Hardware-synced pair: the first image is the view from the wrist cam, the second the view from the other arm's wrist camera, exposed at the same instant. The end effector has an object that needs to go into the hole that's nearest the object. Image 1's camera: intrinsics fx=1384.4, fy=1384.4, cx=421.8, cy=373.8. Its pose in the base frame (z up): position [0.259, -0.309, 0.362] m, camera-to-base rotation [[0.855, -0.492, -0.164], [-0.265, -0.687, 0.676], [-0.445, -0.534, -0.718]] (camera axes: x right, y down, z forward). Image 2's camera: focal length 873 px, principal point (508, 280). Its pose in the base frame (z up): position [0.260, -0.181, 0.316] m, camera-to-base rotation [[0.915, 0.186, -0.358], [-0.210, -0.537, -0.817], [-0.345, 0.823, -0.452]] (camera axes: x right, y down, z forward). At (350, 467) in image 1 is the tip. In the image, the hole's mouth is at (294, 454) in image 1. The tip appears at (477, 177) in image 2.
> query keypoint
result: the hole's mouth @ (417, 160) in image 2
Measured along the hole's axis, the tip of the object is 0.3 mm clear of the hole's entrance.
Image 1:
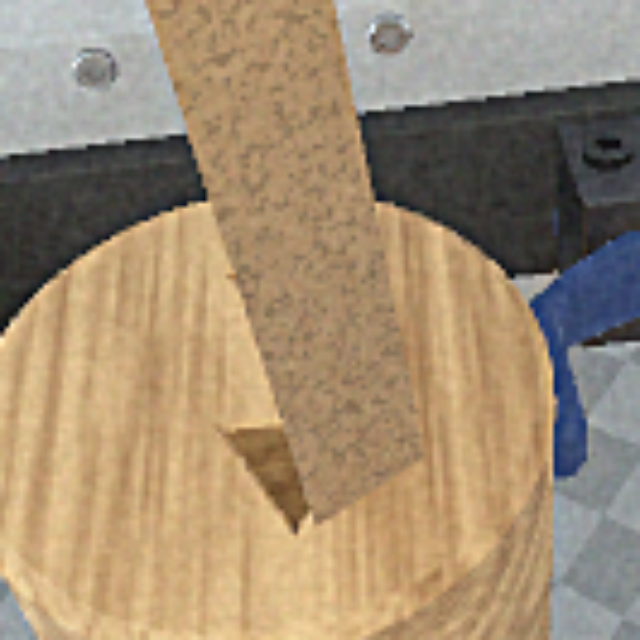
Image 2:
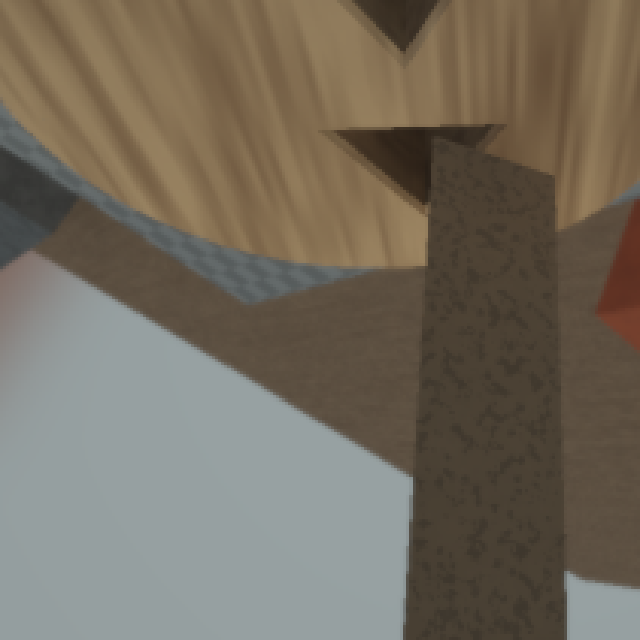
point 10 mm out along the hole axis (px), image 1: (277, 381)
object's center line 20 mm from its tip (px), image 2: (471, 405)
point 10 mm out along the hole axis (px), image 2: (417, 267)
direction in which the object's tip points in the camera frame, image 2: [0.00, -0.87, 0.49]
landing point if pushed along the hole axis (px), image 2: (477, 173)
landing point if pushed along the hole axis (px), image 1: (350, 470)
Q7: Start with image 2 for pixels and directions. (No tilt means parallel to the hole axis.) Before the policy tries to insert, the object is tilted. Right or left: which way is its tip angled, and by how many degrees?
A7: Right, 2.9 degrees
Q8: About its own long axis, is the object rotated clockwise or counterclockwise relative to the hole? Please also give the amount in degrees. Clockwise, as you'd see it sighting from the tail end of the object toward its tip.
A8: 28.4° clockwise
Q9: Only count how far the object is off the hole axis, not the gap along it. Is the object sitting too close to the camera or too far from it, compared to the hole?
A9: Too far
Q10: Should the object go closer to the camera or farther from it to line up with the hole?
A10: Closer
